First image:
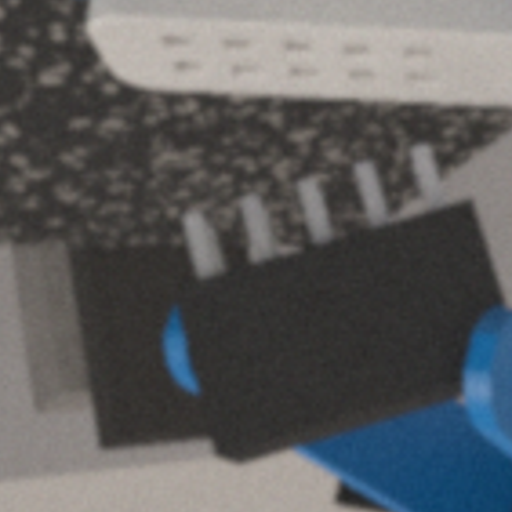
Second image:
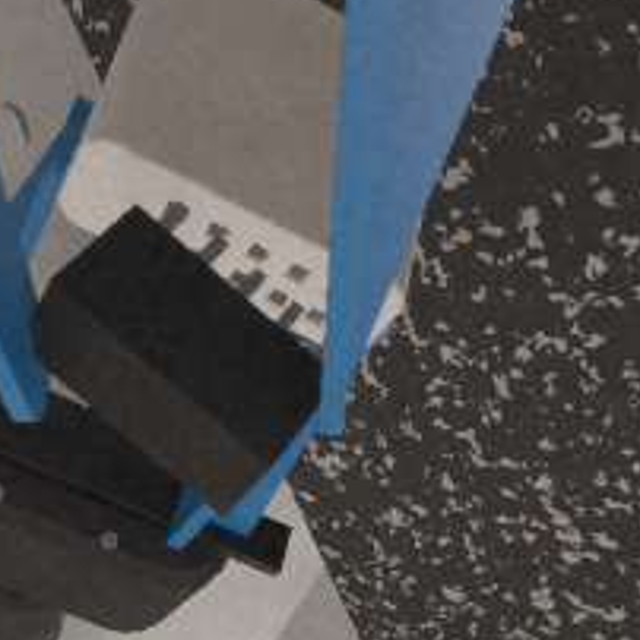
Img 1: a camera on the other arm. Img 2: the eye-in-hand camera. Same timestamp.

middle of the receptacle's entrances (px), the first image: x=302, y=62
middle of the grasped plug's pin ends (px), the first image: x=310, y=189
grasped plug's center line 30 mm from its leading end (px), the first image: x=370, y=396
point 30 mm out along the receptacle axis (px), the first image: x=281, y=277
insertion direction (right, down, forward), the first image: [0.06, -0.95, 0.31]
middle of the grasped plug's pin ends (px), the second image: x=248, y=291
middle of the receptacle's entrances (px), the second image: x=247, y=266
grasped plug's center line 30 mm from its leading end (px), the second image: x=150, y=395
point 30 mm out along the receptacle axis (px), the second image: x=208, y=399
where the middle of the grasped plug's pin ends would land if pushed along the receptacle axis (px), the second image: x=266, y=227
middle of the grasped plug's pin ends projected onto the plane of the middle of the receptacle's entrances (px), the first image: x=319, y=93
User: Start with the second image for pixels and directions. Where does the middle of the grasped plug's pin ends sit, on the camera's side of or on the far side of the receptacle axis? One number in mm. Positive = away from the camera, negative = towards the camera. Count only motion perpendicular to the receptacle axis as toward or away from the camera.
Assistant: -10.6
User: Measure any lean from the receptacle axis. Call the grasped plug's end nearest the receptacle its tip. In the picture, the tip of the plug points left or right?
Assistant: right
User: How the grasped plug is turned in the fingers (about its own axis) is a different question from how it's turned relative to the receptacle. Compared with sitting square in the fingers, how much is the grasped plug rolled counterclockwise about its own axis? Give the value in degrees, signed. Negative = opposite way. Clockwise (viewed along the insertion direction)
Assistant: -29.2
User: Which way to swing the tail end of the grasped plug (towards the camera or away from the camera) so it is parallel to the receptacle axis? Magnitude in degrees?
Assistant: away, 8.2°
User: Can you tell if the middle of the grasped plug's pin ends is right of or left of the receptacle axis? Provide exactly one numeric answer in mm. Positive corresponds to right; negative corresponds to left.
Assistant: 1.3
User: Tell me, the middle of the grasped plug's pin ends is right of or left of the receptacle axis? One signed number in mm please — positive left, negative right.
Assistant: -1.3
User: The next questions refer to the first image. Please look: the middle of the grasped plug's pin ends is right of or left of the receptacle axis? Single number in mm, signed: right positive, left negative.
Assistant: 2.7
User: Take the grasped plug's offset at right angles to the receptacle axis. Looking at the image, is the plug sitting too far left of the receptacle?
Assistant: No
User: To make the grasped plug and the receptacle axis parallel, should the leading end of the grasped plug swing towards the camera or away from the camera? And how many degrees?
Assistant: away, 0.4°
